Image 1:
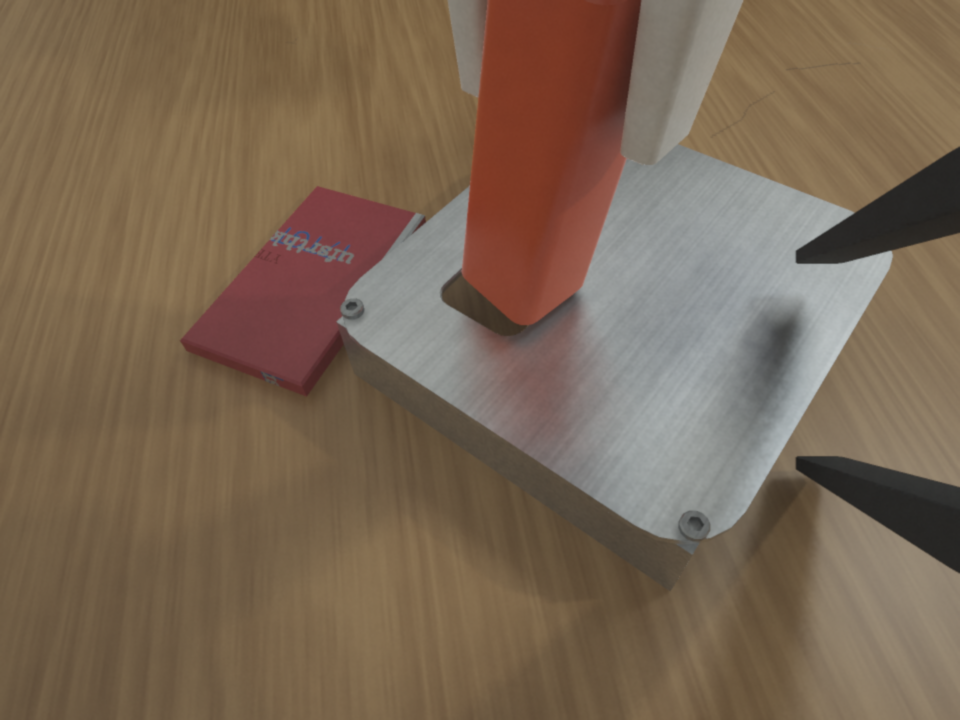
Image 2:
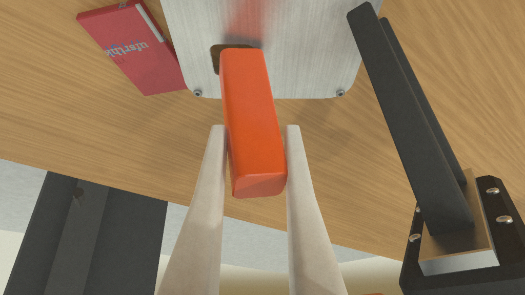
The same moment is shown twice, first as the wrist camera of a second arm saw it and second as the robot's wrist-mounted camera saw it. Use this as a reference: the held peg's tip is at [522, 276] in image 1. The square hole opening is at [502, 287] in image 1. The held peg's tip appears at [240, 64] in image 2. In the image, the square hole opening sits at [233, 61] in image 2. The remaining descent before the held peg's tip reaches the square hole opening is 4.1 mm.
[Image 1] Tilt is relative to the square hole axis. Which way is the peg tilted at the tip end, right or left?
Left

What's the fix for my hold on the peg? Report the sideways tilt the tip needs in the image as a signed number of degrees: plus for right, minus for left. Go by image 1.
8°
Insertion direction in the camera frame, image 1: [0.05, 0.59, 0.80]
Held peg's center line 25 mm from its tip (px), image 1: [542, 186]
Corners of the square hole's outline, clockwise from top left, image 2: [209, 44], [253, 44], [254, 75], [214, 75]

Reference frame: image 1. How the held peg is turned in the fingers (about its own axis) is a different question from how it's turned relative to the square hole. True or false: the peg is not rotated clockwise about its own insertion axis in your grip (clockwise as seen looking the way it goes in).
False

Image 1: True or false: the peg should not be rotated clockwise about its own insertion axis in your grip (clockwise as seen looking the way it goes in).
True
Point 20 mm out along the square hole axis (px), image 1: [500, 216]
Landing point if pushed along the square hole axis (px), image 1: [522, 289]
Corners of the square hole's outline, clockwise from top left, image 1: [433, 295], [493, 240], [569, 279], [511, 340]
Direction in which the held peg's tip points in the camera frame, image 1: [-0.09, 0.53, 0.84]

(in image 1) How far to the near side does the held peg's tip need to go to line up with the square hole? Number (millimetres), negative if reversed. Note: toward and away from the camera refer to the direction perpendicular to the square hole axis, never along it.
-1

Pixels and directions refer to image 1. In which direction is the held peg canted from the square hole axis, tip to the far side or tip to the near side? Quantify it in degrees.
Far side, 4°

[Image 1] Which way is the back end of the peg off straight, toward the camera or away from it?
Toward the camera, by 4°.
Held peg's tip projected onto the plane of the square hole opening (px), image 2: [240, 57]

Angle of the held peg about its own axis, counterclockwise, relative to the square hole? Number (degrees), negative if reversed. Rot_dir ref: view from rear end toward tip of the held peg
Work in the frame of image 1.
-8

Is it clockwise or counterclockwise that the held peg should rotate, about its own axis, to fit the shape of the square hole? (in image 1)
Counterclockwise

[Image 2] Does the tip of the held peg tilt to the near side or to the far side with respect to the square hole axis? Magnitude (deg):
Far side, 2°
